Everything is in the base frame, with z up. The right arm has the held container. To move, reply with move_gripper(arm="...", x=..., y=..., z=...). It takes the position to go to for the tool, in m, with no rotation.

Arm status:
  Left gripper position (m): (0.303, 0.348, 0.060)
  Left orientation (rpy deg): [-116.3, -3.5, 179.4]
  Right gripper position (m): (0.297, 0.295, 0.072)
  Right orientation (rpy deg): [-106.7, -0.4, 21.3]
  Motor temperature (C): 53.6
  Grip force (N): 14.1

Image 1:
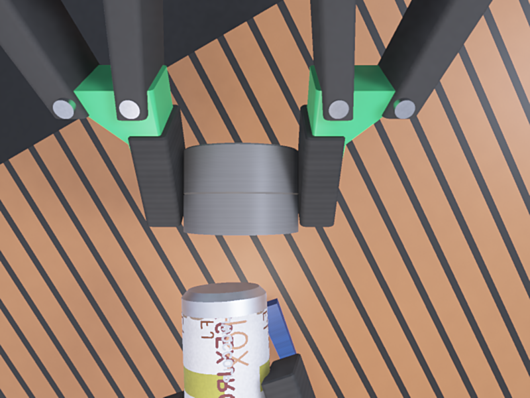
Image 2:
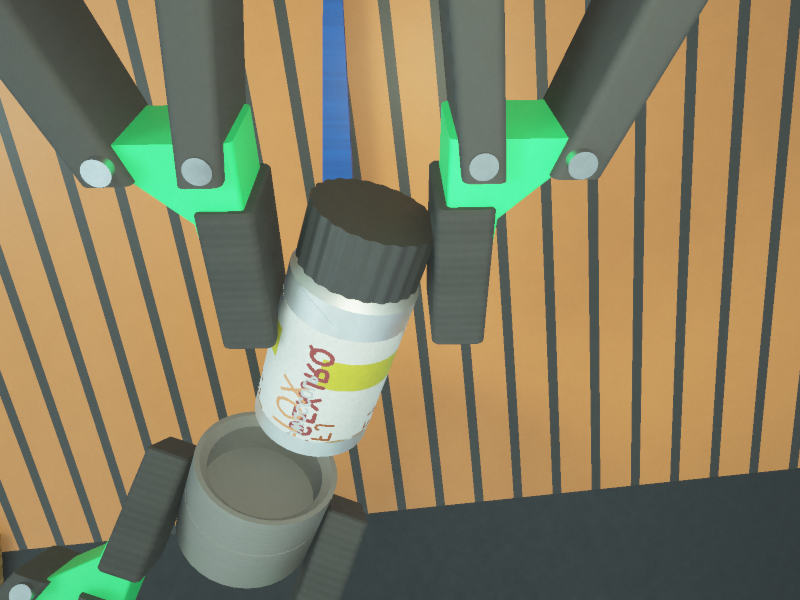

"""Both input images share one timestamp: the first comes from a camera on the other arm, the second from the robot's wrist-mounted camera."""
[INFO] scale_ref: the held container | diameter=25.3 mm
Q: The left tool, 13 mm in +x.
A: move_gripper(arm="left", x=0.316, y=0.348, z=0.060)
